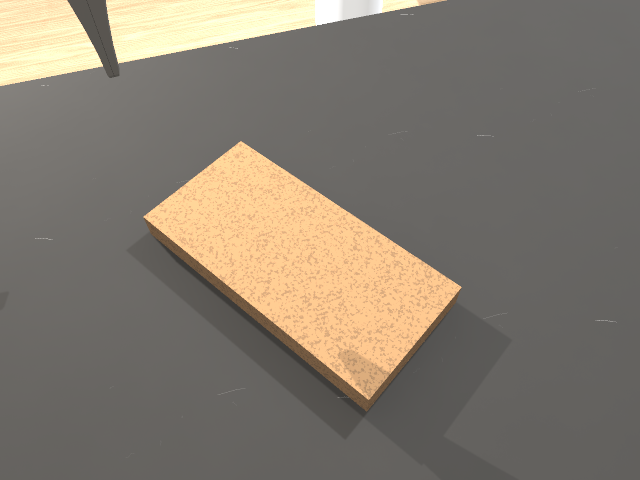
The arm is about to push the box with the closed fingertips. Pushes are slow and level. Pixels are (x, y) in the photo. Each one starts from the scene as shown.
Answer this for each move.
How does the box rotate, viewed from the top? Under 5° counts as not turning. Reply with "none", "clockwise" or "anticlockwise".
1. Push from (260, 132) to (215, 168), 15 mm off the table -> anticlockwise
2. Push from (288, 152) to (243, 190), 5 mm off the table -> anticlockwise
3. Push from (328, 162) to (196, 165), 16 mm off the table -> anticlockwise
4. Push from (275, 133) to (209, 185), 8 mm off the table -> anticlockwise
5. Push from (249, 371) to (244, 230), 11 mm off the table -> clockwise
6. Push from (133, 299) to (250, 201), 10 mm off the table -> clockwise
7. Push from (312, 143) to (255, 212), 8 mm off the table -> anticlockwise
